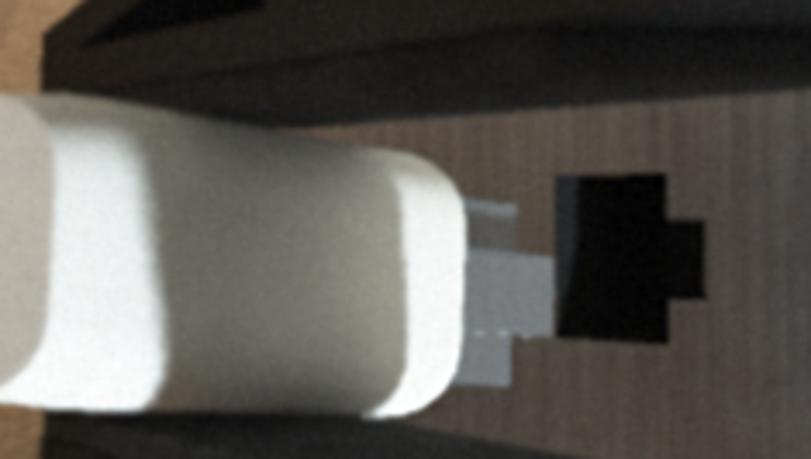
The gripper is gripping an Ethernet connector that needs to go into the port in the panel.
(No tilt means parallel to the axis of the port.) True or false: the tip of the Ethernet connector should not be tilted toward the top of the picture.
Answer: False
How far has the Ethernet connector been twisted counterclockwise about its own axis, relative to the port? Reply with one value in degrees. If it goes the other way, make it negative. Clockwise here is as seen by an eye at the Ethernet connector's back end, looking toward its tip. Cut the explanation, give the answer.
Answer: 0
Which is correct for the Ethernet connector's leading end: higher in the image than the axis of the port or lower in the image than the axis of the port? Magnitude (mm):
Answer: Lower, 1.7 mm
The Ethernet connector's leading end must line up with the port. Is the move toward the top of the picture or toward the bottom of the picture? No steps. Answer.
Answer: Up
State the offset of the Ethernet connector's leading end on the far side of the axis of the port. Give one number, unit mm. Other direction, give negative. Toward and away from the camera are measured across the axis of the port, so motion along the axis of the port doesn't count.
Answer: -2.2
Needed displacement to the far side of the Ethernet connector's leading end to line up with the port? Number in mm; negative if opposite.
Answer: 2.2
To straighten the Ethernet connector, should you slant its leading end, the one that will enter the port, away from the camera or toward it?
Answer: toward
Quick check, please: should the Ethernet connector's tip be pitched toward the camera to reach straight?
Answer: Yes
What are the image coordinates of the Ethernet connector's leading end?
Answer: [458, 293]
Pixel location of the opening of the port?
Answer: [610, 257]
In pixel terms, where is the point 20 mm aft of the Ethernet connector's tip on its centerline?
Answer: [288, 276]
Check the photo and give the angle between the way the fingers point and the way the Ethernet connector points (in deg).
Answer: 60 degrees
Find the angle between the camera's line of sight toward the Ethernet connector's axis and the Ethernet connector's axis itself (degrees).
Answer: 25 degrees
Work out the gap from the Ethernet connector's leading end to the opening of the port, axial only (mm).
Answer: 22.7 mm
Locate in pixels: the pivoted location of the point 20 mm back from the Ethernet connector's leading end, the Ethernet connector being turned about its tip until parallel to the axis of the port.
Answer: [260, 309]
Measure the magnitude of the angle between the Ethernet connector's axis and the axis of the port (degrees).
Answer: 8 degrees
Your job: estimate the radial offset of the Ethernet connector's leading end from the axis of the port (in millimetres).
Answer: 2.8 mm
